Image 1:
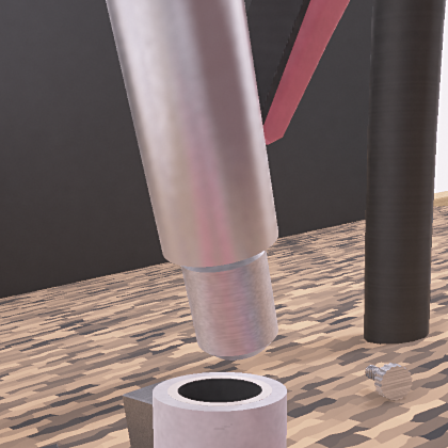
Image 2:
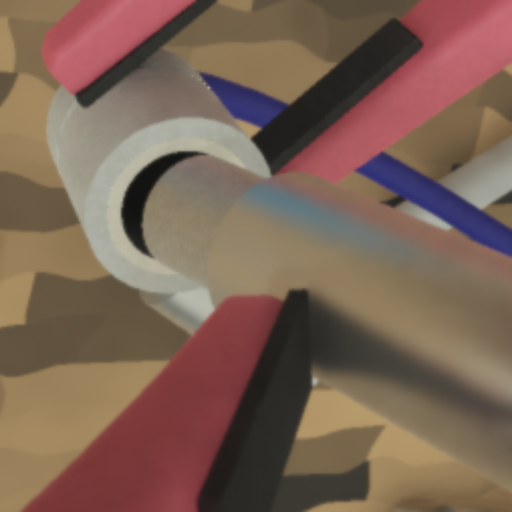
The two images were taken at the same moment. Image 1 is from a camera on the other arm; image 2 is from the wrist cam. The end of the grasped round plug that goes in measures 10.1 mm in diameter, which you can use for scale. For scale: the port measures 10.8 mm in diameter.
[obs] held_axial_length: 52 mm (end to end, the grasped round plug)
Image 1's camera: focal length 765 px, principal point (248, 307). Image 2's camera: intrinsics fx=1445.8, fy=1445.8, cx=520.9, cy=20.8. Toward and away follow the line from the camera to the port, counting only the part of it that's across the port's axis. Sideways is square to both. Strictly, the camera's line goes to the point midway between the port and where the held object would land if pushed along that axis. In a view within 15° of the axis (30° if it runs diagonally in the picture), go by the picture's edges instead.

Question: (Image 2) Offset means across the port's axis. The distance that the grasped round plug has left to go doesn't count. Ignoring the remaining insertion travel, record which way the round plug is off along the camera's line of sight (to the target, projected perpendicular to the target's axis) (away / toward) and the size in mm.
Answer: Toward, 2.6 mm

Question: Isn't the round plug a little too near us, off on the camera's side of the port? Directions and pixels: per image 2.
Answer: Yes

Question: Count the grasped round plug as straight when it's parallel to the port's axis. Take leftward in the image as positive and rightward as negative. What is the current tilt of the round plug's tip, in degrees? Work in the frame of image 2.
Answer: 18°

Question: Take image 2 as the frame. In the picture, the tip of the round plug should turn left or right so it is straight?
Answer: right

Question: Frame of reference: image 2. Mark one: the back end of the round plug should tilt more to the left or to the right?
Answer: left
